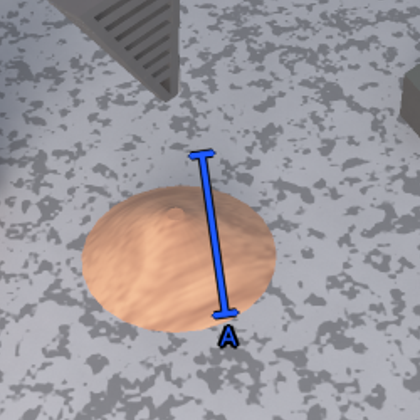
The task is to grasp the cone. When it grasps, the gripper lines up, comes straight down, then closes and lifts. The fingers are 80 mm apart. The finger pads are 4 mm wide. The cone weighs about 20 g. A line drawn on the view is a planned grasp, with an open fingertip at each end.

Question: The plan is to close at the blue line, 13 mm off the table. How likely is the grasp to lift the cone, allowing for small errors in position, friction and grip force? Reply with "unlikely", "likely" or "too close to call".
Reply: unlikely
